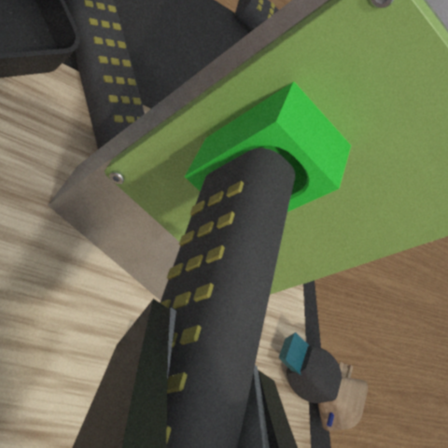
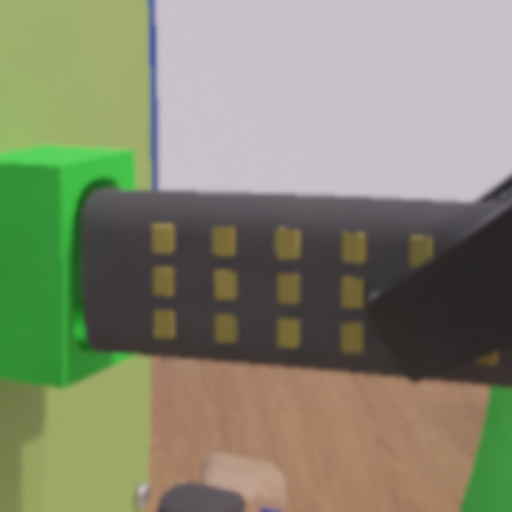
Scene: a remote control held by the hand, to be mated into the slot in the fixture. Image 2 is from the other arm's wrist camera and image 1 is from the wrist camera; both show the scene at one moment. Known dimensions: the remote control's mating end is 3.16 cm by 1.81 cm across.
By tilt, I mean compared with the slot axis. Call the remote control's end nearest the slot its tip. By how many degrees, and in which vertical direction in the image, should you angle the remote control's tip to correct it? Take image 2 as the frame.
4° up
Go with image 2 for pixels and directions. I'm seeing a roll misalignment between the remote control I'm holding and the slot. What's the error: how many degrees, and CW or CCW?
2° CW
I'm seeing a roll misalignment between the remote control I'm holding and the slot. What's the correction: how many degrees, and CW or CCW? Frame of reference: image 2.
2° CCW
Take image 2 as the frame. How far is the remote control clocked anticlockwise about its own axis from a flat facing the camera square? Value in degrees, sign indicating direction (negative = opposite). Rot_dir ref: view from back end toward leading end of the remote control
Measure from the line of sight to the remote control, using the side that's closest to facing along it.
9
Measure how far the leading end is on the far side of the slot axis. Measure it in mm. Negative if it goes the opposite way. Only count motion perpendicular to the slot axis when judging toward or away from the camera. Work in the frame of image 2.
-3.6
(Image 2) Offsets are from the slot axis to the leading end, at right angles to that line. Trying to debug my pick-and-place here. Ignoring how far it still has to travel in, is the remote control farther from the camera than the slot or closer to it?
Closer
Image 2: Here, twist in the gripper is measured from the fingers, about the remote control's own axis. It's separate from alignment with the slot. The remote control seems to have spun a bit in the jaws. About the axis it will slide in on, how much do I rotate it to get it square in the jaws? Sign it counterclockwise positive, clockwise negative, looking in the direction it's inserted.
14°
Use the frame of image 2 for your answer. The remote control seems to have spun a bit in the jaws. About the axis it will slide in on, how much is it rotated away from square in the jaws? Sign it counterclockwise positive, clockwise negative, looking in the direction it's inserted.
-14°
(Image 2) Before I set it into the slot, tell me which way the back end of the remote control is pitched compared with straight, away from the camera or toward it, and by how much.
Away from the camera by 4°
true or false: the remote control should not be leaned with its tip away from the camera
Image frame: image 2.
false
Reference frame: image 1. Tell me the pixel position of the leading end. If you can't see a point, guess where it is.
[248, 178]
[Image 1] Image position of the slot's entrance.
[257, 182]
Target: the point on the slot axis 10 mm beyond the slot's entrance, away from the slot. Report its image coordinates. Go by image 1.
[248, 203]
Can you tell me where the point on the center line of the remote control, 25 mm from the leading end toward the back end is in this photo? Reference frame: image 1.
[231, 238]
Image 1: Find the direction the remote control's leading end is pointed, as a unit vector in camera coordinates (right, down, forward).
[0.24, -0.70, 0.67]
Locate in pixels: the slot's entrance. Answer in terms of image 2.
[100, 266]
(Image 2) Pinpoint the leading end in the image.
[100, 270]
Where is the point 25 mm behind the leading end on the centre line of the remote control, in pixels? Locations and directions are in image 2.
[221, 276]
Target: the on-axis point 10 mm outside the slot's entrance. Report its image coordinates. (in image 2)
[145, 271]
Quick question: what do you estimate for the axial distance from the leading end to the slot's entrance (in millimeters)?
2.0
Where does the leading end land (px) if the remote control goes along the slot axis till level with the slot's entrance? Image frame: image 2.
[91, 269]
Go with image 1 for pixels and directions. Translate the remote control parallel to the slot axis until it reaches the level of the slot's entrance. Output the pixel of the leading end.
[250, 174]
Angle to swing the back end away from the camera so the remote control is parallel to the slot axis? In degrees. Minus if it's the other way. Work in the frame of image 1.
0
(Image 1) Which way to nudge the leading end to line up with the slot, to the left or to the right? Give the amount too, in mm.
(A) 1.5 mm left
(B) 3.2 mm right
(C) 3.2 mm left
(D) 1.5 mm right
B
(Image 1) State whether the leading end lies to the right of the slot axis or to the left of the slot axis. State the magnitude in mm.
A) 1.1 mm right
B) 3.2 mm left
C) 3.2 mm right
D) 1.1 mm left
B
